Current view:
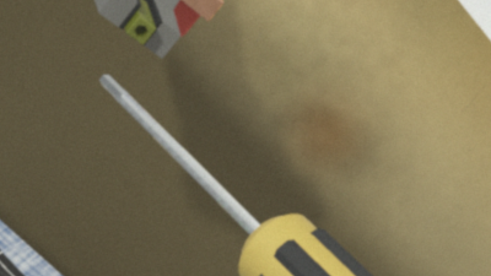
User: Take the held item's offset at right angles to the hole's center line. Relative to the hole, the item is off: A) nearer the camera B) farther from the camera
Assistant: A

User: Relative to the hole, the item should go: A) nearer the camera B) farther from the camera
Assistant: B

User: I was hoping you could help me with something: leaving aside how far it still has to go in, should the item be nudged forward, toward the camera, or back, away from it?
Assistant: back

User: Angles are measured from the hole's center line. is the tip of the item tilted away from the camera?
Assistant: no

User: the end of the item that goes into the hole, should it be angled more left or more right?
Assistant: right

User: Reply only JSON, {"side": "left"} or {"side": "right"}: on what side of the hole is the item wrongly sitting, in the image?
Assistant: {"side": "left"}

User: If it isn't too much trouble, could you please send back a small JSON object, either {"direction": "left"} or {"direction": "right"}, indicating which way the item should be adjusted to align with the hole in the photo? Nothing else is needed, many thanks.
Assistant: {"direction": "right"}
